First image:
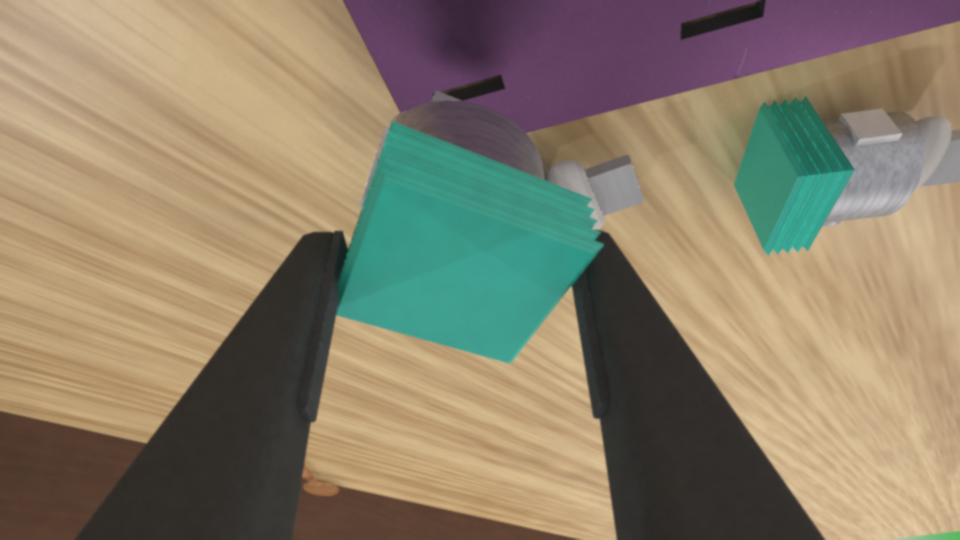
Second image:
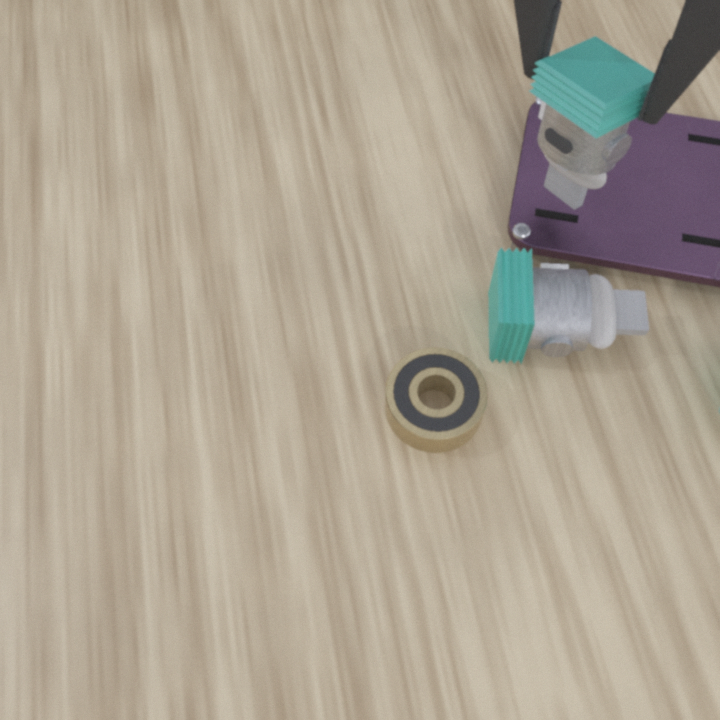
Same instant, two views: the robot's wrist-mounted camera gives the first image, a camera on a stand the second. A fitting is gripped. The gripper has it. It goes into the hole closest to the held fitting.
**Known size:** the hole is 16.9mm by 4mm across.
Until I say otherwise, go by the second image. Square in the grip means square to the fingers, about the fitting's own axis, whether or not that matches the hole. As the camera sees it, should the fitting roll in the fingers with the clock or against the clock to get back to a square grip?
against the clock
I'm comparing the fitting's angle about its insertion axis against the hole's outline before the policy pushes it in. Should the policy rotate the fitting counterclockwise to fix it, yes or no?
Yes.
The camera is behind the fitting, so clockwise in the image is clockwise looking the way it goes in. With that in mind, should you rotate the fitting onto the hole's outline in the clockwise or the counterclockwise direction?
Rotate it in the counterclockwise direction.
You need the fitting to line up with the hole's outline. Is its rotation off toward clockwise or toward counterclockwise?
It's off toward clockwise.
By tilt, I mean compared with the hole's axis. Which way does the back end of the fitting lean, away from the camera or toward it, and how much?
Away from the camera, 11 degrees.
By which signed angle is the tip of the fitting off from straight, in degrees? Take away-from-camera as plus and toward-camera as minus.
-11°
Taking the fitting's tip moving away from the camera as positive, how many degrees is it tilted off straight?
-11°
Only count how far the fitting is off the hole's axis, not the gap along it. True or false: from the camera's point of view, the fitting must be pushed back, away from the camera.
False
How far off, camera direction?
2 mm too far from the camera.
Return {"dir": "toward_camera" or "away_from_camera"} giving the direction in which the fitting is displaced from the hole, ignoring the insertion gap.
{"dir": "away_from_camera"}
